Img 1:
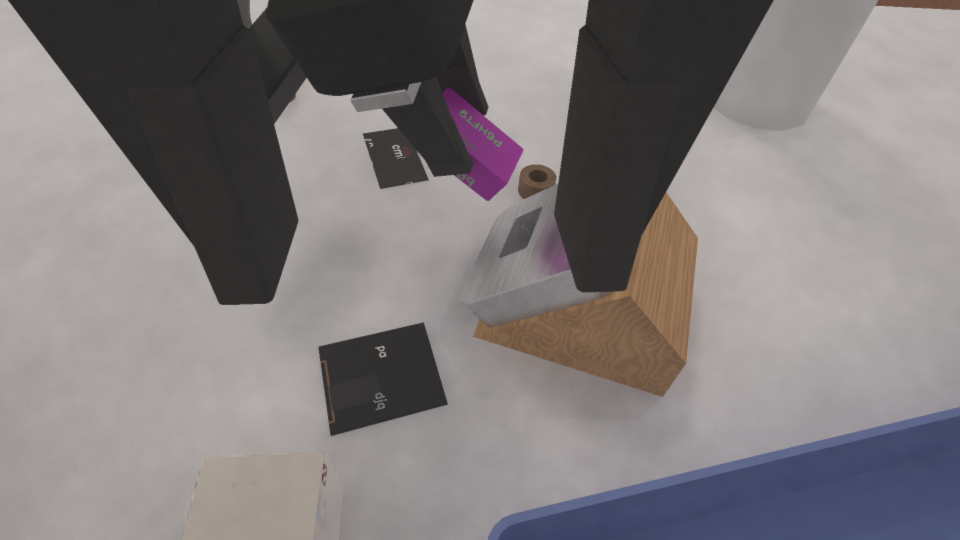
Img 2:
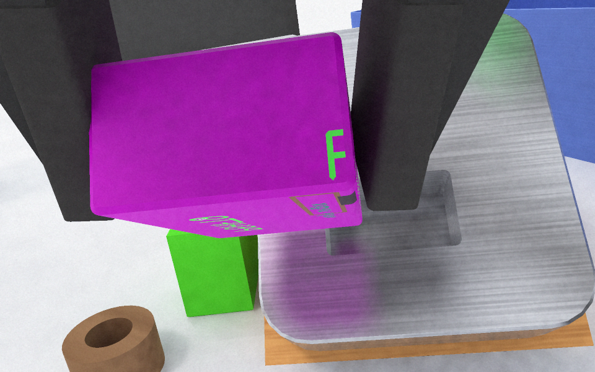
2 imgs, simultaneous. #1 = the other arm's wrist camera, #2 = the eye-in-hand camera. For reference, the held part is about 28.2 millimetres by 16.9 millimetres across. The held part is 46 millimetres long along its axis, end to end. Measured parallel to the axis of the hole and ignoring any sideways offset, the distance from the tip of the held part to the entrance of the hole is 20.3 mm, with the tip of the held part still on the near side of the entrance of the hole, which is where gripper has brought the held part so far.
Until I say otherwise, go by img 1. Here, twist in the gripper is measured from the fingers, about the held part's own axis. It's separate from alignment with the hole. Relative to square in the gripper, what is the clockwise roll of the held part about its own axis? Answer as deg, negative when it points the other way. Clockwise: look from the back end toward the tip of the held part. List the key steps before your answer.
Across its tip, its midline runs from [497, 184] to [515, 166]
Square in the fingers, that would run from [497, 183] to [515, 167]
So it's rolled about 2° counterclockwise
Final answer: -2

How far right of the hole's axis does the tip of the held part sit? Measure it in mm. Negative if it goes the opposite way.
12.5

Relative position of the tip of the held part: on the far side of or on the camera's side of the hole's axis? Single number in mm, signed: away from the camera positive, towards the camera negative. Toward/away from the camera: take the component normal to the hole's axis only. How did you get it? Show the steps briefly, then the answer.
Img 1: tip at [506, 175], hole at [520, 232]
Img 2: tip at [284, 188], hole at [389, 212]
Let g be the gap along the axis, d the offset away from img 1's camera, and s the offset to the right in img 1
s ≈ 12.5 mm
In img 1 it looks 24.9 mm out along the axis: 0.91 g + 0.41 d - 0.01 s = 24.9
In img 2 it looks 3.5 mm out along the axis: 0.33 g - 0.7 d + 0.64 s = 3.5
Solving: g = 20.3 mm, d = 16.0 mm
Final answer: 16.0

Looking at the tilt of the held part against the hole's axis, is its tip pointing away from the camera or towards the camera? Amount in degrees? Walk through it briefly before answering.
Tip at [506, 175]
20 mm back along its center line: [473, 149]
If it were straight, that would be at [479, 144]
The difference has a component of 1.6 px away from the camera
At about 0.54 px/mm, that's 1.6 / 0.54 = 3.0 mm
Its back end leans asin(3.0 / 20) = 9° that way, so its tip points towards the camera
Final answer: Towards, 9°

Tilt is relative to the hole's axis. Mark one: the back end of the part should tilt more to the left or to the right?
right
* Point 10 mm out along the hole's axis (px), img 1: [507, 217]
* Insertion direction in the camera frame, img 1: [0.64, 0.65, 0.41]
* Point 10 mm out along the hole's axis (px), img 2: [389, 195]
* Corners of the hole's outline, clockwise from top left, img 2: [321, 182], [449, 169], [462, 244], [327, 256]
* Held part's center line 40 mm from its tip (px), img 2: [229, 137]
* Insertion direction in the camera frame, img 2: [0.15, 0.38, 0.92]
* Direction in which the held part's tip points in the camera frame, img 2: [0.14, 0.15, 0.98]
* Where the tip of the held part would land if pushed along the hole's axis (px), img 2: [299, 221]
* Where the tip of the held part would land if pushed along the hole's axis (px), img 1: [531, 205]
